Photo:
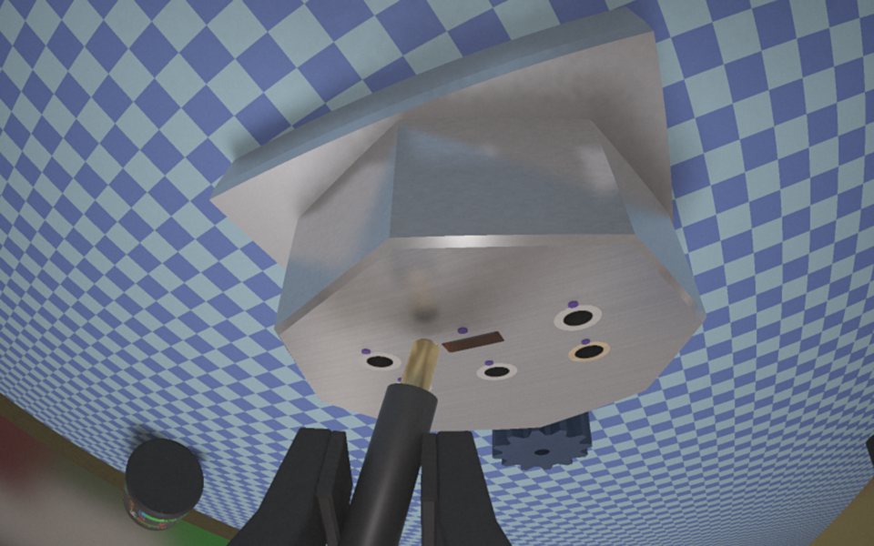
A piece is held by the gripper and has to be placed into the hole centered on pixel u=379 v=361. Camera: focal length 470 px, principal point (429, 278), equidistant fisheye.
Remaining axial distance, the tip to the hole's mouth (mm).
2.9 mm

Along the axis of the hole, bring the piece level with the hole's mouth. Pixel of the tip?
(427, 330)

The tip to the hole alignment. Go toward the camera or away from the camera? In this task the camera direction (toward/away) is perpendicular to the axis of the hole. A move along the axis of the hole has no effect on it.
away

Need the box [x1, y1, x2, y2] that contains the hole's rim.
[366, 355, 393, 367]

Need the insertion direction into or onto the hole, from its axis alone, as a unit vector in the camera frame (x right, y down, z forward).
[0.00, -0.81, 0.59]

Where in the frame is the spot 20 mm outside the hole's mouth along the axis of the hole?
(375, 448)

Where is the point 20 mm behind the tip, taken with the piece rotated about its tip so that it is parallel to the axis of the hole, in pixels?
(427, 444)

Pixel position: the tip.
(427, 343)

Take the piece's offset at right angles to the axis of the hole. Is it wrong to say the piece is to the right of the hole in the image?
No

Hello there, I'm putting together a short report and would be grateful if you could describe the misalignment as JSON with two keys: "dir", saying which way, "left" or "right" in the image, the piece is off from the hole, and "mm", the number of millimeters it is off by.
{"dir": "right", "mm": 9.6}

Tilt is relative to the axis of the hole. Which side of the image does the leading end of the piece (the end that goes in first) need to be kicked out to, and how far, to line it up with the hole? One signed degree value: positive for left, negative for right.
14°

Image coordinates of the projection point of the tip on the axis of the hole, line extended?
(379, 373)

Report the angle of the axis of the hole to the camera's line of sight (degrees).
64°

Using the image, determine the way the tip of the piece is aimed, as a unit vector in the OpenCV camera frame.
[0.24, -0.78, 0.57]
